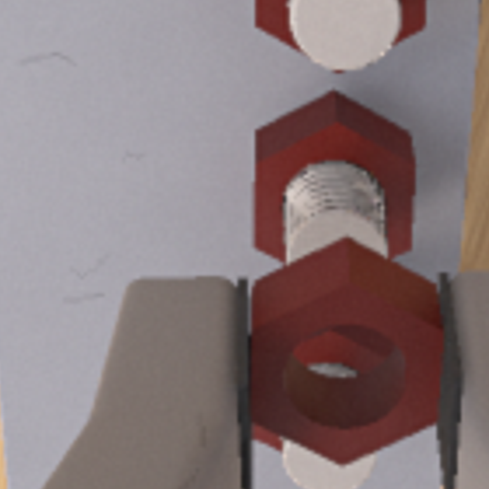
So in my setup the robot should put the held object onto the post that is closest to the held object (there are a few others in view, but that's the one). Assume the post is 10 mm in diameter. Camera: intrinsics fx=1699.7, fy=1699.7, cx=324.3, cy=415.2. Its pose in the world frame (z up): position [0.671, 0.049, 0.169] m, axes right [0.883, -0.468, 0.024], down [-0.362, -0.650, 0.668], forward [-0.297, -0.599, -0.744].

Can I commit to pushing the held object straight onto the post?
Yes. It's lined up and straight, so guide it straight on.
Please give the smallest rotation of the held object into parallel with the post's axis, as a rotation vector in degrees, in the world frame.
[0, 0, 0]
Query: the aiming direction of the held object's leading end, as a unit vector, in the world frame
[-0.07, -0.13, -0.99]
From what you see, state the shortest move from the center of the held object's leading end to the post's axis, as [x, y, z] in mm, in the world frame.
[0.0, 0.0, 0.0]
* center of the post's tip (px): x=337, y=256
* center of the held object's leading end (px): x=342, y=326
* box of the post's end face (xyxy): [287, 211, 387, 300]
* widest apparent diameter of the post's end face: 101 px
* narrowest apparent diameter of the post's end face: 89 px
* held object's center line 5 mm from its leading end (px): x=344, y=356
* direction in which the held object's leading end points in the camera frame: [-0.03, -0.55, 0.83]
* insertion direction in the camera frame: [-0.03, -0.55, 0.83]
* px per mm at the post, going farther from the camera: 9.3
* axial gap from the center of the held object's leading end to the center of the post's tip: 13 mm
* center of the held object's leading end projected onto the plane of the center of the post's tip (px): x=337, y=257
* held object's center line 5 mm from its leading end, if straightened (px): x=344, y=356
